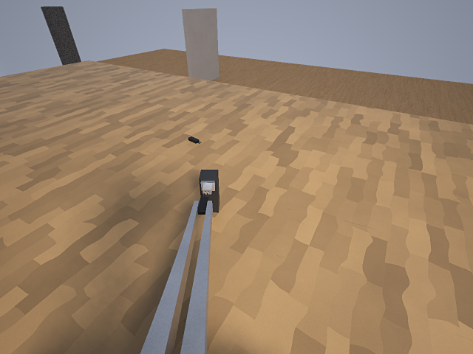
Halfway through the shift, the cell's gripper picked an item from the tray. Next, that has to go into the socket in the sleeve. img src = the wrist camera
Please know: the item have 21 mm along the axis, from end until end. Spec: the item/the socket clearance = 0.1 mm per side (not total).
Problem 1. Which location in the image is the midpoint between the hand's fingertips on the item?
(204, 204)

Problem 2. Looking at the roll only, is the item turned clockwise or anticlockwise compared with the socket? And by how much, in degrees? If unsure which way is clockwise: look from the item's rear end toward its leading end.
Hard to tell from this view: probably between 26.0° clockwise and 39.0° anticlockwise. I'd look again from closer, or from another side.

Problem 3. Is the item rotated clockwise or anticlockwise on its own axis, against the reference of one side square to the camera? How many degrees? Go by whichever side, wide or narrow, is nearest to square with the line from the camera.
Can't tell exactly from this view: somewhere between 1.0° anticlockwise and 66.0° anticlockwise. I'd look again from closer, or from another side.

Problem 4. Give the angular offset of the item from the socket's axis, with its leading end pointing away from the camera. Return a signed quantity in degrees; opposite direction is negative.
0.2

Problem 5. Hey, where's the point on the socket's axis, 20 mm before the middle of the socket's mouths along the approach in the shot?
(203, 210)

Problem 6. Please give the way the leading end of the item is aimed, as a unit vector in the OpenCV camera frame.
[0.01, -0.58, 0.81]

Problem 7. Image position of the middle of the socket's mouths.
(206, 192)

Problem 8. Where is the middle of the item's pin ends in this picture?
(205, 193)

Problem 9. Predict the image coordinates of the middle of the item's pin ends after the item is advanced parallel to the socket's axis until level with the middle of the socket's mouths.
(206, 191)

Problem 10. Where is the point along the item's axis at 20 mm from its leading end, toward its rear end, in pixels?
(202, 212)
